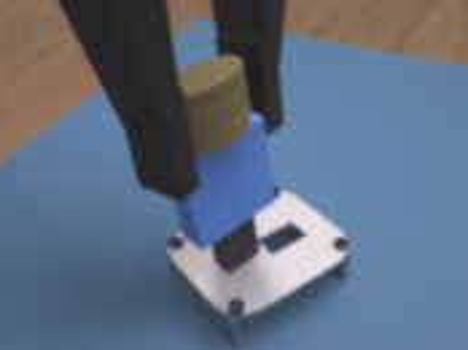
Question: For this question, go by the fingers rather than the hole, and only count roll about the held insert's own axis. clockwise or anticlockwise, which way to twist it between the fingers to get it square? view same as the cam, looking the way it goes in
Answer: anticlockwise
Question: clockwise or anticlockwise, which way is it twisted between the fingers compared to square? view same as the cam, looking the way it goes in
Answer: clockwise
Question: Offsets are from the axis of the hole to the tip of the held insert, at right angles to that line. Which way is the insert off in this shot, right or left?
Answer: It's off to the left.
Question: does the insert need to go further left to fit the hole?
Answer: no
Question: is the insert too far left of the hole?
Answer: yes
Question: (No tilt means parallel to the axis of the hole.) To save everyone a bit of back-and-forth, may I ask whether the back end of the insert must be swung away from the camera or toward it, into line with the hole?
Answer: Toward
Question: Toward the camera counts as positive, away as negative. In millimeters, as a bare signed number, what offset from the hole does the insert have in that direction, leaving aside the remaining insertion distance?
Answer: 11.6
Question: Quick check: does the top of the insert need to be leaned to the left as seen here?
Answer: No.
